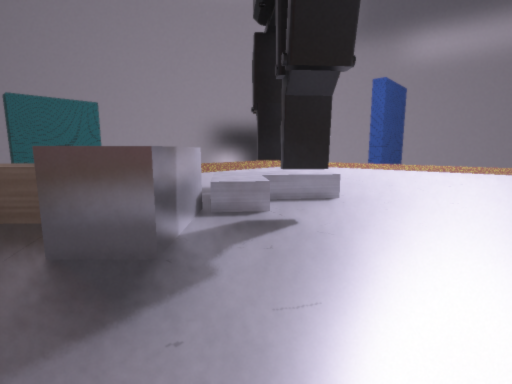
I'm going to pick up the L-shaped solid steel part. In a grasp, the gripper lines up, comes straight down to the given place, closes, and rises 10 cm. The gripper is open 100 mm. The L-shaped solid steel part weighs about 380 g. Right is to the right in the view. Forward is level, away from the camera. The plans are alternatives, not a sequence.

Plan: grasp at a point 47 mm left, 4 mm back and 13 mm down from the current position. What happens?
A finger hits the hammer on the way in.

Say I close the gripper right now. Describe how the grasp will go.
The fingers miss it, and close on air.

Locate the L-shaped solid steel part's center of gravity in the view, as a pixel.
(265, 186)

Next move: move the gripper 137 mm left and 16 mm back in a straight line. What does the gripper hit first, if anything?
The hammer

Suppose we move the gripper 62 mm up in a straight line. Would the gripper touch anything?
No.

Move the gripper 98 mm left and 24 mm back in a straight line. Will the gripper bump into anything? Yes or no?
Yes
